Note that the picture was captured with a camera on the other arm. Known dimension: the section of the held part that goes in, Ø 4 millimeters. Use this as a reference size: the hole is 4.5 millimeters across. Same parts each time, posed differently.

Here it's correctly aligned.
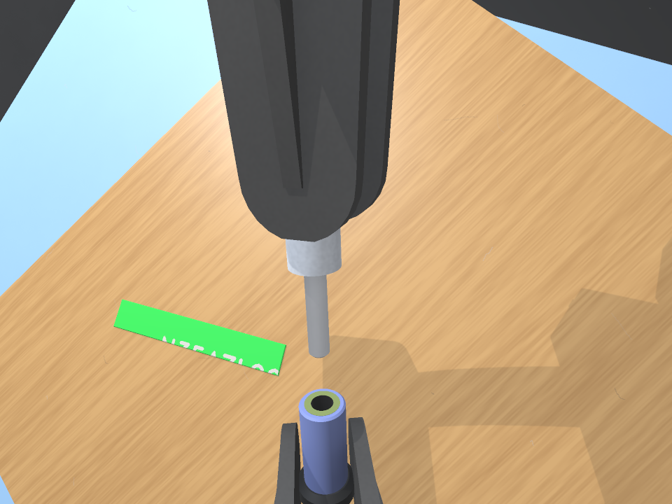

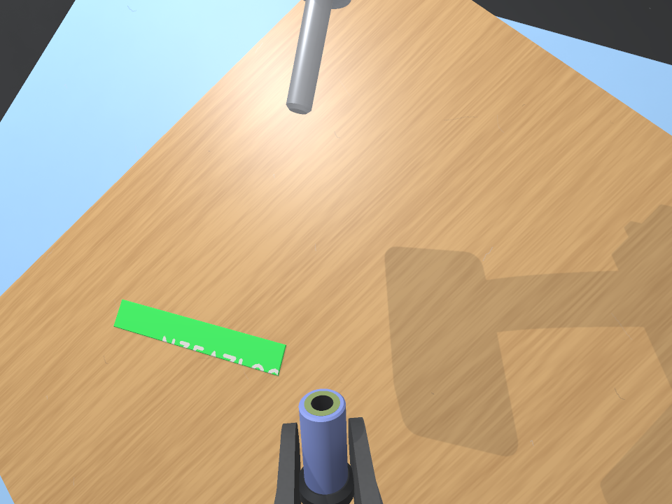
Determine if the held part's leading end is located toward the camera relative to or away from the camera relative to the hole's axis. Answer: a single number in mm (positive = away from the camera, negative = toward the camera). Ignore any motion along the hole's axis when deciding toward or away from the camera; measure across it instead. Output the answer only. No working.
0.6
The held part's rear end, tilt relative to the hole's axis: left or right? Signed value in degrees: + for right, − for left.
15
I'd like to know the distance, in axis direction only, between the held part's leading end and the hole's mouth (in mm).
55.0

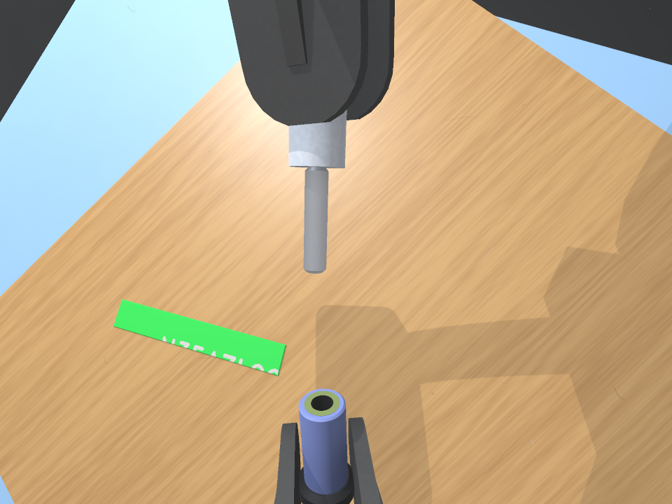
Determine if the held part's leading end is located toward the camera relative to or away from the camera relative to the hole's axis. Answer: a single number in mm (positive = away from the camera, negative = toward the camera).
0.0
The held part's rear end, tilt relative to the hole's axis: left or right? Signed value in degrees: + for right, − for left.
4
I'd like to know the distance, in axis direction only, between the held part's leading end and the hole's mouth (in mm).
28.4

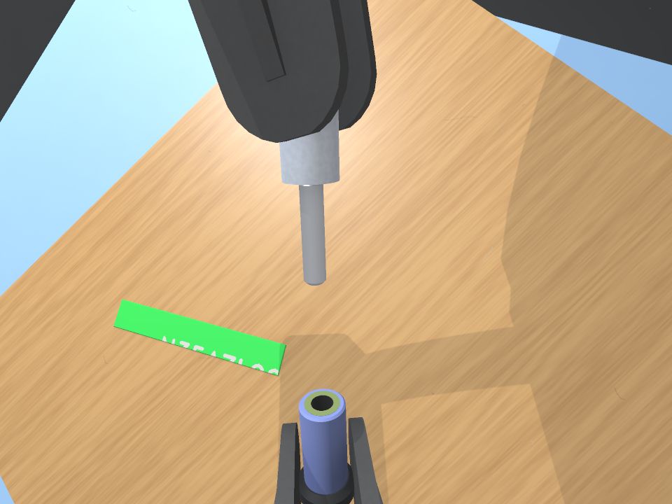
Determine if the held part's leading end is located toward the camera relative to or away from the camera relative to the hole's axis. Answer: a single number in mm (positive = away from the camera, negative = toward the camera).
0.0
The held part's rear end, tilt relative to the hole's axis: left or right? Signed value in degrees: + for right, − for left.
1
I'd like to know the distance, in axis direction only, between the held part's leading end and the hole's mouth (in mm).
26.3

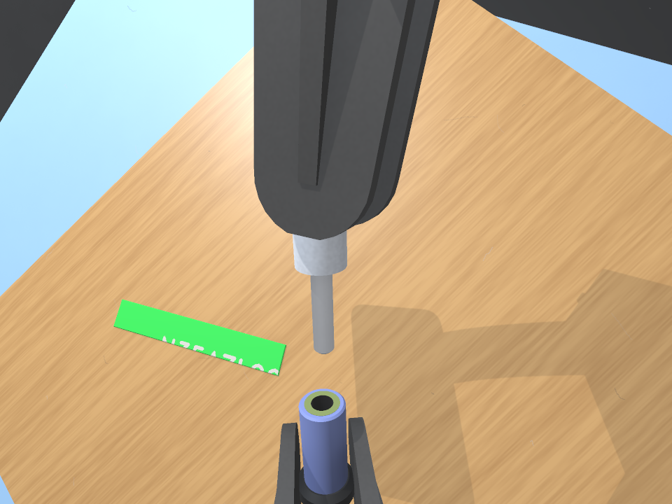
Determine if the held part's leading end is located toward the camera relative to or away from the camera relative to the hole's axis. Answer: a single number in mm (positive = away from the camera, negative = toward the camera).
2.0
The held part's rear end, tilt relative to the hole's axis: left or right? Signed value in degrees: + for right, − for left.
1
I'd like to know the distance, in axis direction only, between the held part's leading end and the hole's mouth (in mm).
10.9
